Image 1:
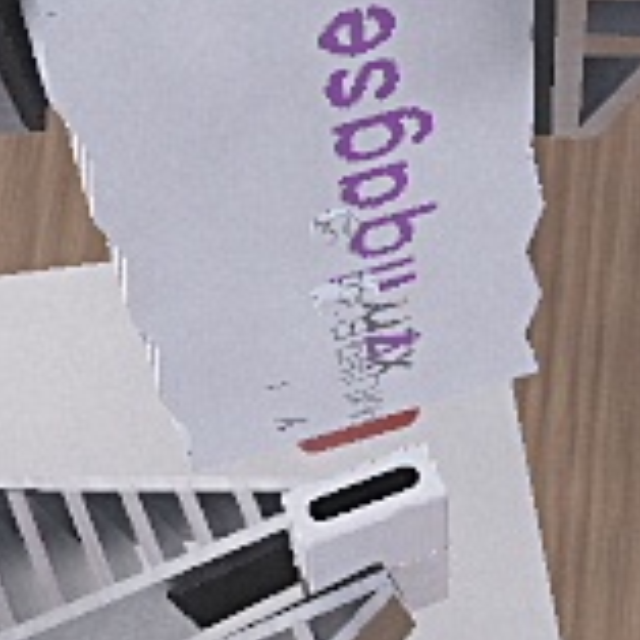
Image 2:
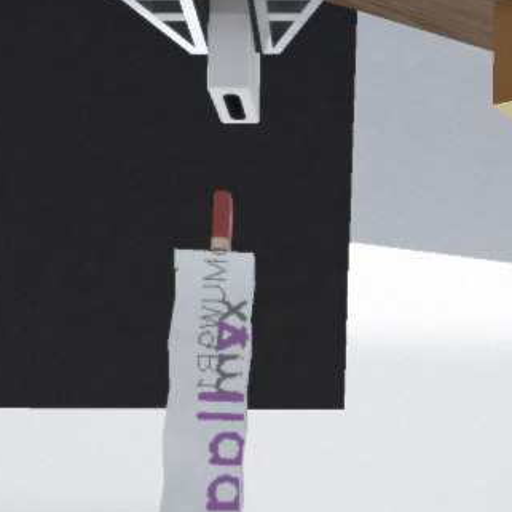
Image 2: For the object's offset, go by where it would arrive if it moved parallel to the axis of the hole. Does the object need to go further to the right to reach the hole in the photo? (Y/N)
Y

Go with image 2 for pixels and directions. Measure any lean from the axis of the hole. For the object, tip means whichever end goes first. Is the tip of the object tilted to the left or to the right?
The tip is tilted to the right.

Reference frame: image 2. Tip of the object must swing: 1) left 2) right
1
